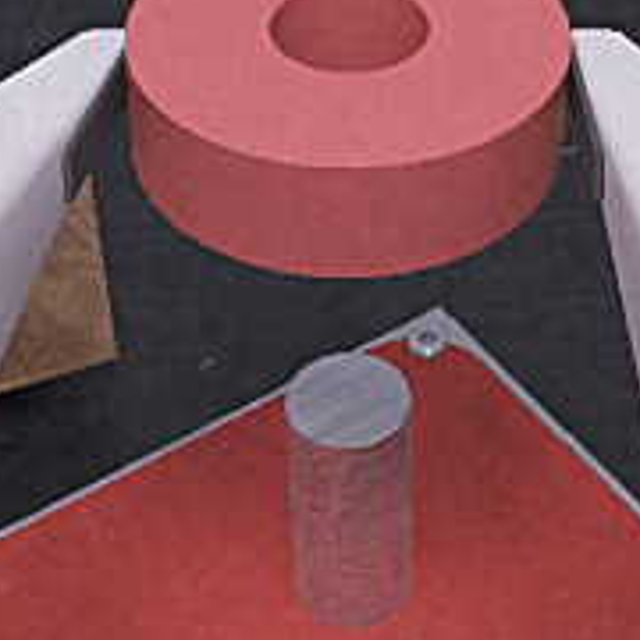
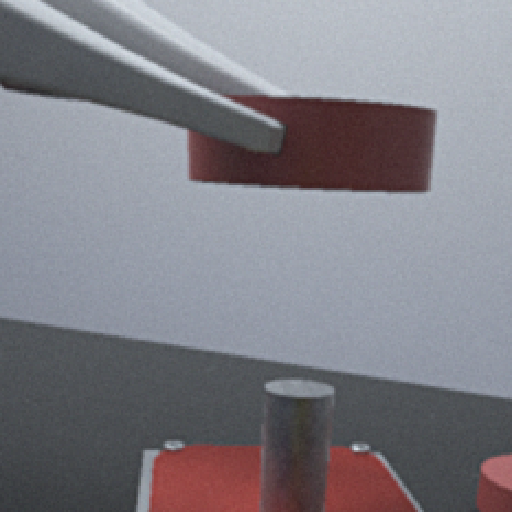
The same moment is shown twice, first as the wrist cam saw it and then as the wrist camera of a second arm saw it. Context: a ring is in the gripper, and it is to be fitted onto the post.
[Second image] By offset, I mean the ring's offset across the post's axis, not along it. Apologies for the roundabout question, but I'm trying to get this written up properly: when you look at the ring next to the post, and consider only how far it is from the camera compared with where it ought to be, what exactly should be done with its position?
Move it farther from the camera
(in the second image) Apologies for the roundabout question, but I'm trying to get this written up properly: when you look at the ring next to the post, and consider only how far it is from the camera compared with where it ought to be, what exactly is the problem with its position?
It's too close to the camera
